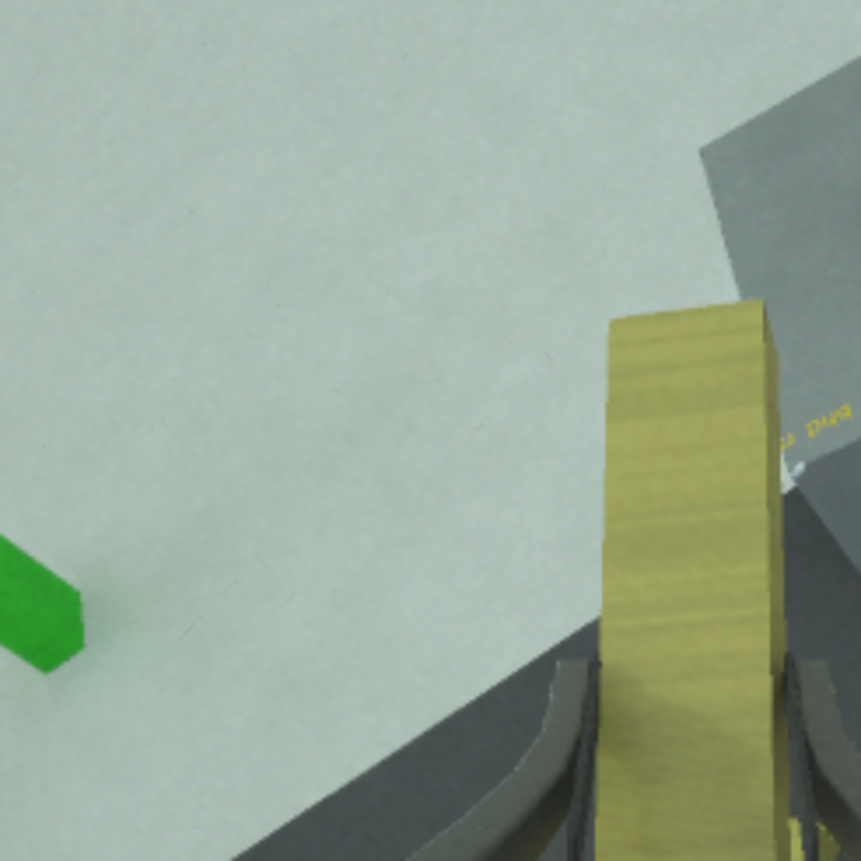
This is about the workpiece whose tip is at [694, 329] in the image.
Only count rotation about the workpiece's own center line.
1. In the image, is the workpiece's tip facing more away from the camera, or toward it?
away
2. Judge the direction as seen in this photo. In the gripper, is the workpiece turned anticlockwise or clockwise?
anticlockwise
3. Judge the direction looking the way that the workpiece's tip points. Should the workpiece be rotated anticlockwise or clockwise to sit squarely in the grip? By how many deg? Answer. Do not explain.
11.9° clockwise
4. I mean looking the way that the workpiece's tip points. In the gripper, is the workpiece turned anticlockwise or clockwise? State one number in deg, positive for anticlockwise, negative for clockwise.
11.9
